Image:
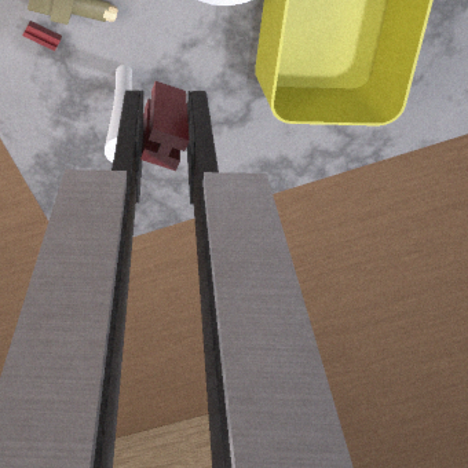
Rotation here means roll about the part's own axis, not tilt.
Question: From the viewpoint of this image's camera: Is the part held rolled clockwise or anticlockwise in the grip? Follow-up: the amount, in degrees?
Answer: 20° clockwise

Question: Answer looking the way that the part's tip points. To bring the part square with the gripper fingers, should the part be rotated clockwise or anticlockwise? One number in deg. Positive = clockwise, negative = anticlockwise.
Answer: -20

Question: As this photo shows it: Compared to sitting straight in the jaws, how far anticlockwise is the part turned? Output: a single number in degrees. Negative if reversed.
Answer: -20

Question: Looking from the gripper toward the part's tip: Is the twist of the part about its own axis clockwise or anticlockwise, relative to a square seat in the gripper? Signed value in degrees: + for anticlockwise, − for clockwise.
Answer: -20
